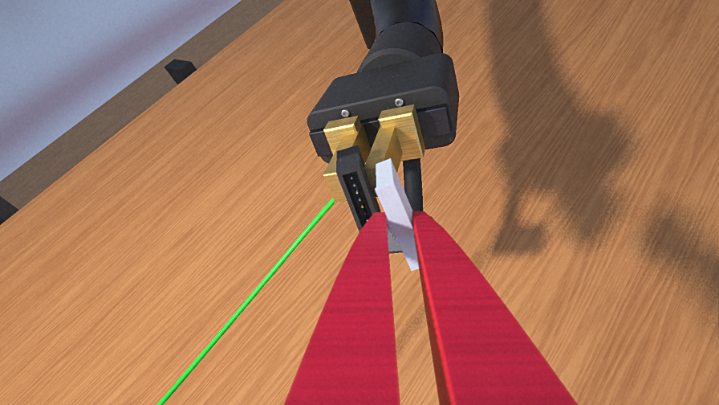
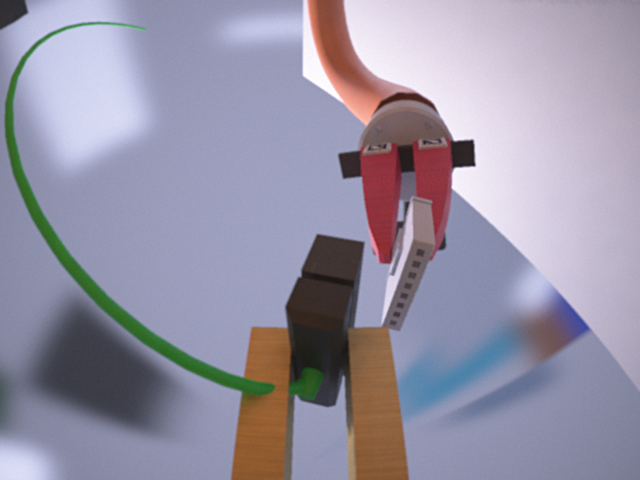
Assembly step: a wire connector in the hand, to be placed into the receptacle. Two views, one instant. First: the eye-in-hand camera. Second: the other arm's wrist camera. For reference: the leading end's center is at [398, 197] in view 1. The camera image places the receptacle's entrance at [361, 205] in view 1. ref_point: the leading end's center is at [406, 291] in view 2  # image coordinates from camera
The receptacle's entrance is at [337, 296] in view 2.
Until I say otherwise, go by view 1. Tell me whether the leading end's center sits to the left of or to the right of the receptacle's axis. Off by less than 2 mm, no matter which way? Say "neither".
Right
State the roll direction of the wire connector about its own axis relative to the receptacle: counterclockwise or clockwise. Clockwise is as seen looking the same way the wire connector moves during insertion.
Counterclockwise
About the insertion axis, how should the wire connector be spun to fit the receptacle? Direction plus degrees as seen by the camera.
CW 6°
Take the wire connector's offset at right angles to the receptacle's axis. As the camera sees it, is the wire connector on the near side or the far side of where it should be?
the near side
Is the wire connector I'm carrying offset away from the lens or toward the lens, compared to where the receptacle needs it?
It's offset toward the lens.
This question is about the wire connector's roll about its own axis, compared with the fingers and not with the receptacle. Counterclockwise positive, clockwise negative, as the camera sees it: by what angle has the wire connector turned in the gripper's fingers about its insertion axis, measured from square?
21°
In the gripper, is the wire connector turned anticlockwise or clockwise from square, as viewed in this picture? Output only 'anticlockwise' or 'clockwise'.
anticlockwise
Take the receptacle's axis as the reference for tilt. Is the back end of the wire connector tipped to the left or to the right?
left
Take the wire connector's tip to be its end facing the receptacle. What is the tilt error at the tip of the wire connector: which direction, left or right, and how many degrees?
Right, 2°
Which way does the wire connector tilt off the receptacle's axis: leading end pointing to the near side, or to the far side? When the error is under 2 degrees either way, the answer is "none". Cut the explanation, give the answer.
Far side
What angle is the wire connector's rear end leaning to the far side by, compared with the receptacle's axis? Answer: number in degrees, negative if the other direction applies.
-7
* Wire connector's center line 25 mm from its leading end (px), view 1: [402, 225]
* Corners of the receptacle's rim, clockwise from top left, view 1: [341, 175], [356, 171], [378, 232], [365, 236]
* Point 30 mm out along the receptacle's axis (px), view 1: [363, 244]
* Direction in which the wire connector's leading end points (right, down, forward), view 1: [0.02, -0.44, 0.90]
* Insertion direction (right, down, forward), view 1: [-0.03, -0.54, 0.84]
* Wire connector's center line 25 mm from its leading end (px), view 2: [407, 247]
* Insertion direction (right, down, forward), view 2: [-0.26, 0.62, -0.74]
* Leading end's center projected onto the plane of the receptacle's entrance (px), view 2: [402, 325]
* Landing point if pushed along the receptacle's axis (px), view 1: [395, 181]
